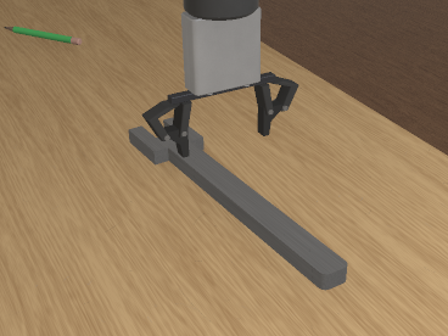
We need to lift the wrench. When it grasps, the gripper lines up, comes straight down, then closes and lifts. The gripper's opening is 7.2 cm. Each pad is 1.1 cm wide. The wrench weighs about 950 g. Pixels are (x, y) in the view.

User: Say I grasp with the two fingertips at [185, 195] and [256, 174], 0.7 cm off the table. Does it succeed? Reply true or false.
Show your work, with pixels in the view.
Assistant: Way in: clear.
The fingers overlap it by 0.7 cm from their tips.
Width at the pads: 2.4 cm
Once gripped, the pads press on it head-on.
Weight: about 950 g
Center of mass: [221, 184], 0.0 cm horizontally from the middle of where it's gripped
The pads can hold that.
Answer: true
